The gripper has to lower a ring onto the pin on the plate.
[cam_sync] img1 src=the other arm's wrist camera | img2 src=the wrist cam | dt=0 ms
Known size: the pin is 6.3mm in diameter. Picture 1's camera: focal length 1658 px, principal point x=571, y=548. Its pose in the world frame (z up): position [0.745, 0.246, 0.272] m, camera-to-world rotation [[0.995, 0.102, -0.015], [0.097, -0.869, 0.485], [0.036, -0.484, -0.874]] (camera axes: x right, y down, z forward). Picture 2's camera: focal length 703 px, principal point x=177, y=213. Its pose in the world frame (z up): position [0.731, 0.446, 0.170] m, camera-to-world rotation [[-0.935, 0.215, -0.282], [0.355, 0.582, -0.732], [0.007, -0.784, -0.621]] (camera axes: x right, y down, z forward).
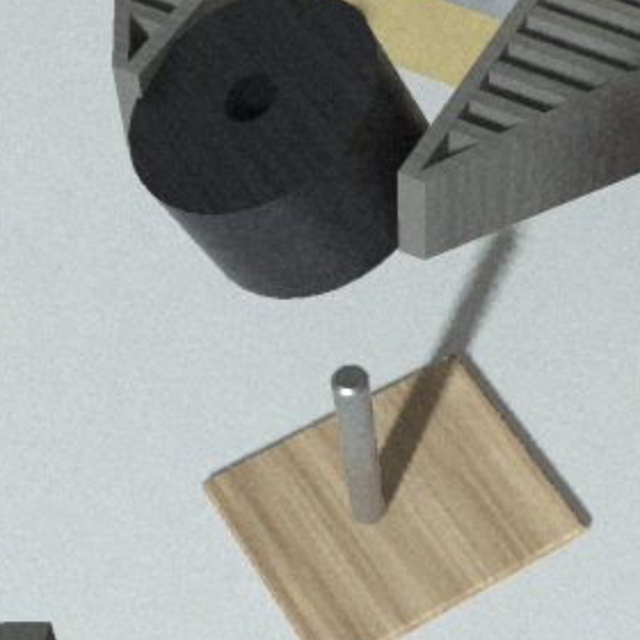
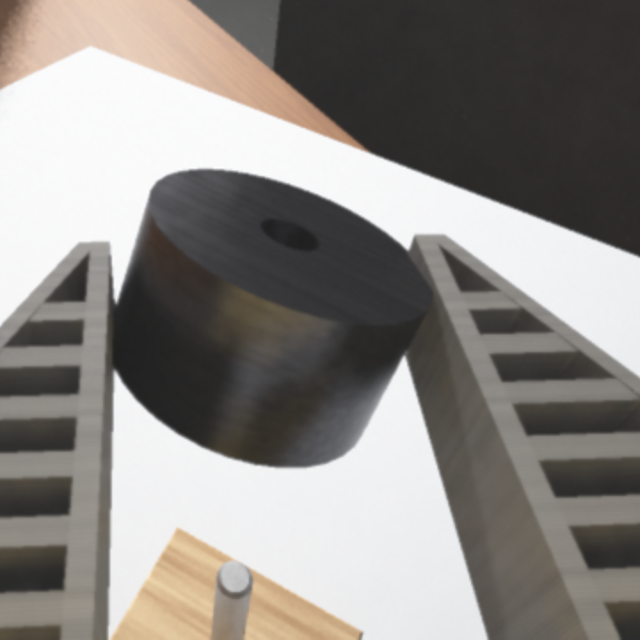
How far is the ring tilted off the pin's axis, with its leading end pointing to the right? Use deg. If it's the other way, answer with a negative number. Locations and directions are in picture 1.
20

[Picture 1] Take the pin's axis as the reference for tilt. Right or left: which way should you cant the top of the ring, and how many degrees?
Right, 20 degrees

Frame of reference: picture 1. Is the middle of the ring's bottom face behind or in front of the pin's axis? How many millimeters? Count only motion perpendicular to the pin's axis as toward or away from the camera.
In front, 4.5 mm

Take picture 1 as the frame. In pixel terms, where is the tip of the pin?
x=349, y=377

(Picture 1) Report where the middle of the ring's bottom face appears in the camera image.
x=319, y=189

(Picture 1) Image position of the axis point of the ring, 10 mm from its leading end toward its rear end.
x=286, y=145

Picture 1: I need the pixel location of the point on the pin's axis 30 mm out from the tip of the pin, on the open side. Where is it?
x=333, y=260

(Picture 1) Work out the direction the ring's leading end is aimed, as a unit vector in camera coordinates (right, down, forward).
[0.31, 0.40, 0.87]

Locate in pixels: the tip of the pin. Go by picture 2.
x=234, y=577

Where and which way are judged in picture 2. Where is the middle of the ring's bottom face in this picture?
x=237, y=365

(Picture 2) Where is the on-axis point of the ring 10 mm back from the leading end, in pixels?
x=262, y=302

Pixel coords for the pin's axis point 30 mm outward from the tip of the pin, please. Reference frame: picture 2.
x=246, y=481

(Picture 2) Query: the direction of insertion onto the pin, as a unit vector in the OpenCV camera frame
[-0.01, 0.78, 0.62]

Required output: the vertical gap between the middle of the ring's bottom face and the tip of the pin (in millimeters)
50.8 mm

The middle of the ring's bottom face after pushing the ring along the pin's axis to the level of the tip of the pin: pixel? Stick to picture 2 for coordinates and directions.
x=220, y=554

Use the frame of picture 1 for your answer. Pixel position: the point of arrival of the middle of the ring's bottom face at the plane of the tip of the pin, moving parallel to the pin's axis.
x=349, y=400
